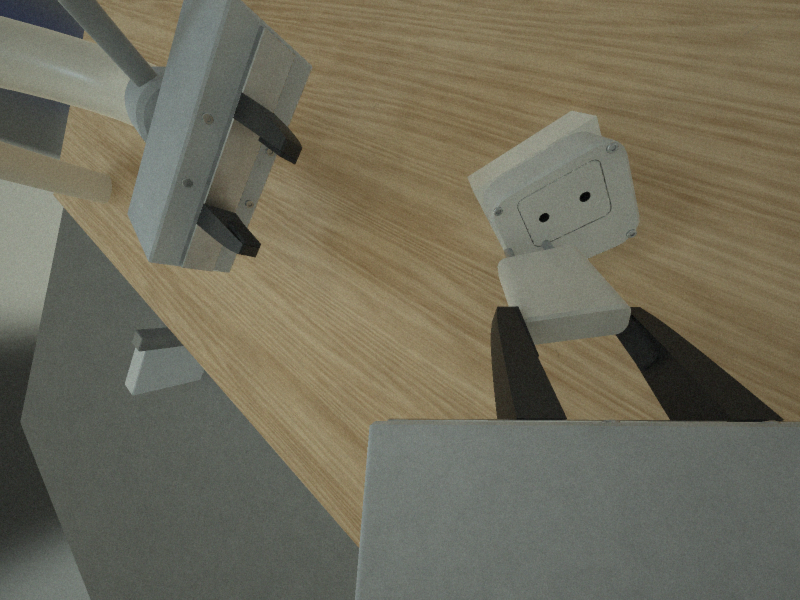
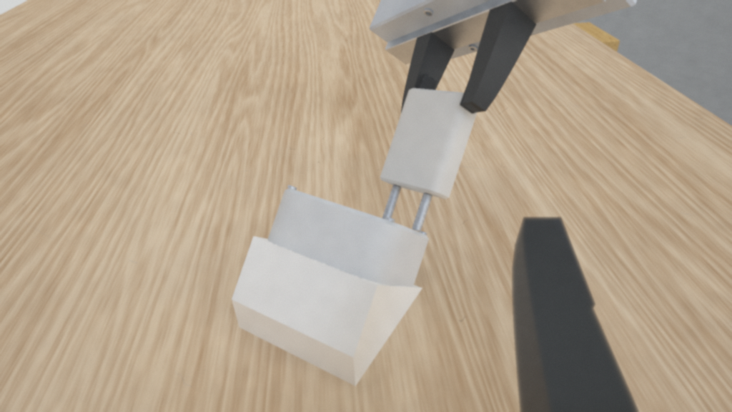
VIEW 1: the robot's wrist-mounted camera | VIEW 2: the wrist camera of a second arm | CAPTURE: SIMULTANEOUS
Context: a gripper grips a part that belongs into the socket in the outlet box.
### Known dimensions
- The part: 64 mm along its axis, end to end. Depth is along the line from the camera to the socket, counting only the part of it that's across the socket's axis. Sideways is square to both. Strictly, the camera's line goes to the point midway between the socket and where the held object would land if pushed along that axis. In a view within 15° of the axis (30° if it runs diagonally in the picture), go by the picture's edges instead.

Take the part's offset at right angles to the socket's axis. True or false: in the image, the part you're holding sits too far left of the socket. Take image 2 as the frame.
False
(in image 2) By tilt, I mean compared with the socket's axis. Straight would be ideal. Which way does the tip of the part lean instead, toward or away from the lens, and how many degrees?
Away from the lens, 2°
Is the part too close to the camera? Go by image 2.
No.
